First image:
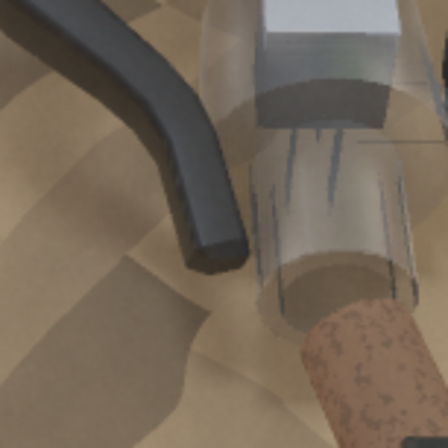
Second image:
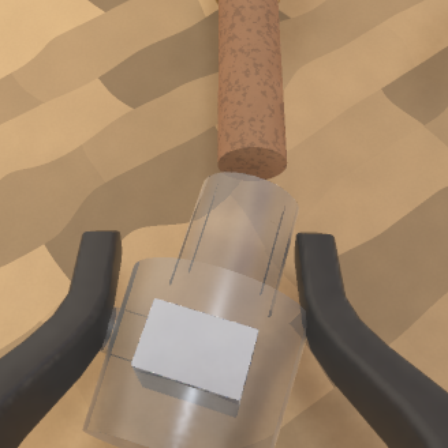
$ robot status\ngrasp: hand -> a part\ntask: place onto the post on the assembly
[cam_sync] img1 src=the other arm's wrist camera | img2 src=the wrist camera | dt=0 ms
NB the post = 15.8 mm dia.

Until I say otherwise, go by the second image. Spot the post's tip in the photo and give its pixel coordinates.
(252, 164)
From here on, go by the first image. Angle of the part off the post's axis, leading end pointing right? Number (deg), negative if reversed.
-15
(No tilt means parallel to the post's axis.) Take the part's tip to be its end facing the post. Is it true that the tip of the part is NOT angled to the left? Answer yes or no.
no
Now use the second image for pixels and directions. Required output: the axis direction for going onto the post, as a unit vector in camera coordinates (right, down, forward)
[0.02, -0.85, 0.52]
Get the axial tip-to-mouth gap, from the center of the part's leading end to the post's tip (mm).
7.4 mm
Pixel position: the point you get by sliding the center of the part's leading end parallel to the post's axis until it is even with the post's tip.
(249, 169)
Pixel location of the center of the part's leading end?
(250, 197)
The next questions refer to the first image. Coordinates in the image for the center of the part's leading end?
(338, 302)
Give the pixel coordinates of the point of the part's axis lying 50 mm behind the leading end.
(312, 53)
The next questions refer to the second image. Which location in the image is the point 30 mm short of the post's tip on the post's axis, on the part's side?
(255, 292)
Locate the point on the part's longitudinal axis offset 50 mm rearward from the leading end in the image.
(181, 426)
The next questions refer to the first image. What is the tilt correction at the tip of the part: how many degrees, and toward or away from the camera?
7° away from the camera
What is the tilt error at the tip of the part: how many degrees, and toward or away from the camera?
7° toward the camera
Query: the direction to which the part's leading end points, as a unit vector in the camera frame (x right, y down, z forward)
[0.02, 0.75, -0.66]
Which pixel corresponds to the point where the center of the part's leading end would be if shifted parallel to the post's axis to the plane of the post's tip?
(357, 344)
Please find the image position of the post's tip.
(356, 336)
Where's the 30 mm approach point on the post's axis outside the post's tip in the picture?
(281, 174)
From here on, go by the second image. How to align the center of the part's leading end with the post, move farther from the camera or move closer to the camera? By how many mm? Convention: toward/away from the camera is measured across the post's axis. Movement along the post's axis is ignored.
closer, 1.9 mm
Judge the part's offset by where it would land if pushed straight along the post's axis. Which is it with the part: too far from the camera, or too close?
Too far from the camera, 1.9 mm.
